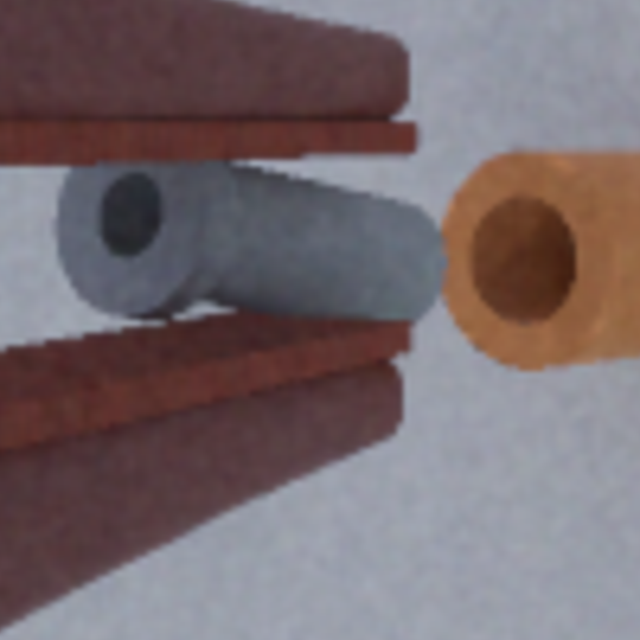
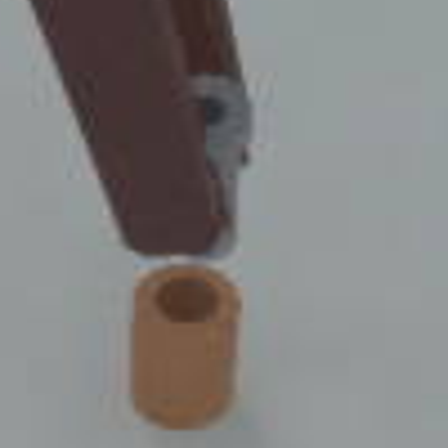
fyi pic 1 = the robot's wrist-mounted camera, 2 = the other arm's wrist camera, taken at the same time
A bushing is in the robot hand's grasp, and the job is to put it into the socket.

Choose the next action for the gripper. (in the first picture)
Tilt the bushing's rear end 9.0 degrees down in the image, pivoting on its tip. Move the bushing 1.5 mm towards the camera. Then guide it straight in.
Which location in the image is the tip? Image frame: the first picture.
(392, 267)
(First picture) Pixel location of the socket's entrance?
(522, 260)
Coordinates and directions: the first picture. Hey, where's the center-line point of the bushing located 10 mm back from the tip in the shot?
(266, 242)
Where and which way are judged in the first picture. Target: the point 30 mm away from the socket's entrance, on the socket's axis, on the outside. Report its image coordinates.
(132, 286)
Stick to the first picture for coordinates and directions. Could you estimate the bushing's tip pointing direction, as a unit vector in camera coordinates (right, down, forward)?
[0.57, 0.14, 0.81]
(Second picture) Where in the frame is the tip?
(204, 236)
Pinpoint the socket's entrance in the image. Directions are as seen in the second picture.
(186, 299)
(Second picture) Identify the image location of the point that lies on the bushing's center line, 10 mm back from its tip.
(205, 174)
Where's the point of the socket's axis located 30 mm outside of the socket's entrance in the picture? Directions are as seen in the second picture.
(198, 76)
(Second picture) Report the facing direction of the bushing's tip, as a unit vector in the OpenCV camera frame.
[0.02, 0.47, 0.88]
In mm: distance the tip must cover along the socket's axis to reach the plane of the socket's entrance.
9.4 mm
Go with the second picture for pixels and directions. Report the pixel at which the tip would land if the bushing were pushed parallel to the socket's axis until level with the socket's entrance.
(200, 301)
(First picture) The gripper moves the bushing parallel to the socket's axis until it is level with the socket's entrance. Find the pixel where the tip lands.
(499, 260)
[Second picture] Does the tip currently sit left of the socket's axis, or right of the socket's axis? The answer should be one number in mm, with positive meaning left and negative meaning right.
-1.5
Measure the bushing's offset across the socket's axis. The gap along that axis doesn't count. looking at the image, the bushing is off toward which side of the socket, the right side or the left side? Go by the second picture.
the right side
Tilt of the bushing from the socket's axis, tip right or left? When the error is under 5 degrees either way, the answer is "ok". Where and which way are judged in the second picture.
ok
